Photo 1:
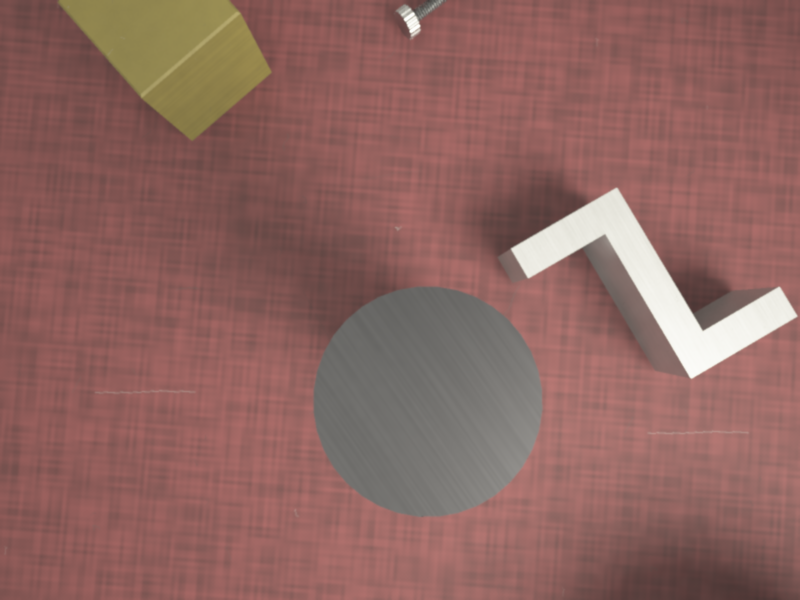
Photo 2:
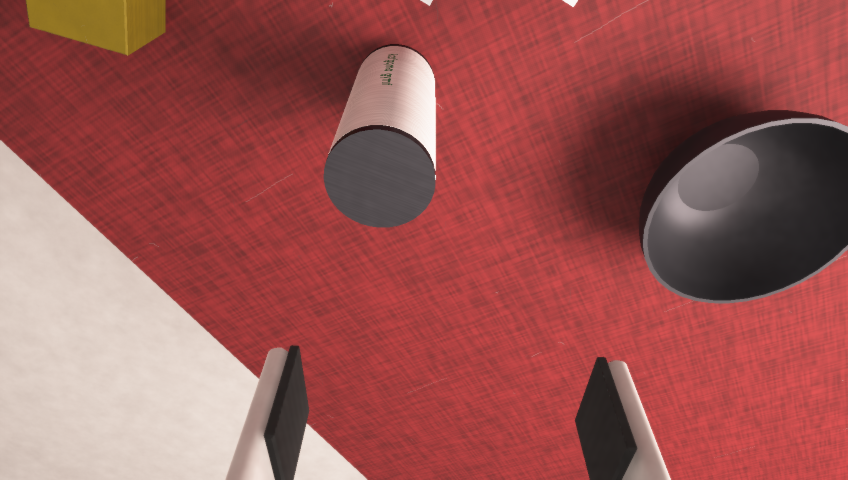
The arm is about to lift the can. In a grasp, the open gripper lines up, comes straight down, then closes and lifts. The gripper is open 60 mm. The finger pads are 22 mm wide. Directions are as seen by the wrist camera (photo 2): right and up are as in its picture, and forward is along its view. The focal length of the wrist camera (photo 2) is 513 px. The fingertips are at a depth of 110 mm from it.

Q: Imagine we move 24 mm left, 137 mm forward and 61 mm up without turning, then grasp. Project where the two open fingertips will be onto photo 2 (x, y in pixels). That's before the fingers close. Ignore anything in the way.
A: [320, 175] and [445, 180]

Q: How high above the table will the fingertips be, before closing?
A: 129 mm

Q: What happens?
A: It's held firmly, and lifts cleanly.

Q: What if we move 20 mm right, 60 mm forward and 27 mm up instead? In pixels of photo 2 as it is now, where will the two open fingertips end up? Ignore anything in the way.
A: [407, 249] and [588, 256]

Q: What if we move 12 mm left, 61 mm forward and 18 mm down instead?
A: [311, 381] and [491, 388]
